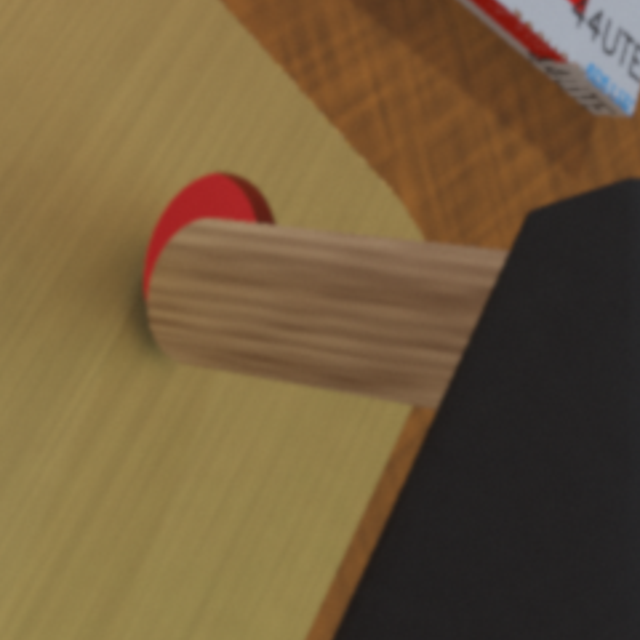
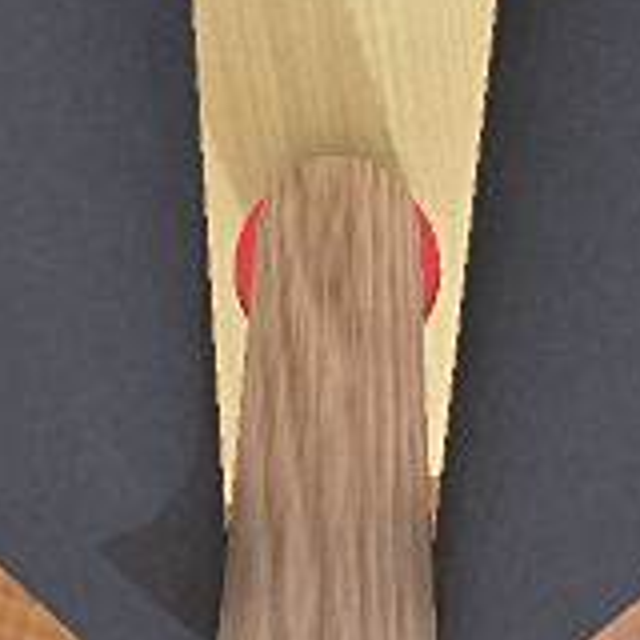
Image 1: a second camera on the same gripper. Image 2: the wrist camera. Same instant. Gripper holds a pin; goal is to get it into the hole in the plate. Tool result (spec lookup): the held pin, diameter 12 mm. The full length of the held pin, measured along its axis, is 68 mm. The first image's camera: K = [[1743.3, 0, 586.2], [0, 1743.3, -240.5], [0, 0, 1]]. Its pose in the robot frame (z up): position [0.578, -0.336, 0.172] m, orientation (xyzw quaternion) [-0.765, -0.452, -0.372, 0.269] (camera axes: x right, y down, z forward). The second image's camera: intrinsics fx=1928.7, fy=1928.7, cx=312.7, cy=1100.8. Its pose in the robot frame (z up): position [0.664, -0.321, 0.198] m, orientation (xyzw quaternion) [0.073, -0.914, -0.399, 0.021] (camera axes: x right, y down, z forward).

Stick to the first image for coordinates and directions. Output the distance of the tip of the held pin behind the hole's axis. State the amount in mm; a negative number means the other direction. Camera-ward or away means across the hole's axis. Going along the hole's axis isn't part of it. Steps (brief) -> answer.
The first image: tip at [202, 290], hole at [214, 263]
The second image: tip at [337, 240], hole at [337, 273]
Let g be the gap along the axis, d the offset away from the first image's camera, and s the offset downward in the first image
s ≈ 2.3 mm
In the first image it looks -0.6 mm out along the axis: 0.69 g + 0.73 d - 0.01 s = -0.6
In the second image it looks 0.0 mm across the axis (right is positive): -0.8 d - 0.6 s = 0.0
Solving: g = 1.0 mm, d = -1.7 mm
Answer: -1.7
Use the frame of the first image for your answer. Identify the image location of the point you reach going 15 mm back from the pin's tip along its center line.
[330, 309]
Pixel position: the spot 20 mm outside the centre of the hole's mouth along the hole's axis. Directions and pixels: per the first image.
[386, 286]
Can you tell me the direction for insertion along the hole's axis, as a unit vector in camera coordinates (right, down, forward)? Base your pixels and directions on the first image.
[-0.81, 0.08, 0.58]
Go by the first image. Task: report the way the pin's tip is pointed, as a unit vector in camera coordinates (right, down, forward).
[-0.81, 0.08, 0.58]
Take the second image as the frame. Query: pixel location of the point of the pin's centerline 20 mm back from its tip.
[334, 370]
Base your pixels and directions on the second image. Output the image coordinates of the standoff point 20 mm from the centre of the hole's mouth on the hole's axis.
[333, 404]
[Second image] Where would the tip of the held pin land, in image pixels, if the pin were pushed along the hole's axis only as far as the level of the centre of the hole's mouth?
[338, 234]
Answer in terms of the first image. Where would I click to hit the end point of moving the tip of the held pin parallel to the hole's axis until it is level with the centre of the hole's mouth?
[194, 289]
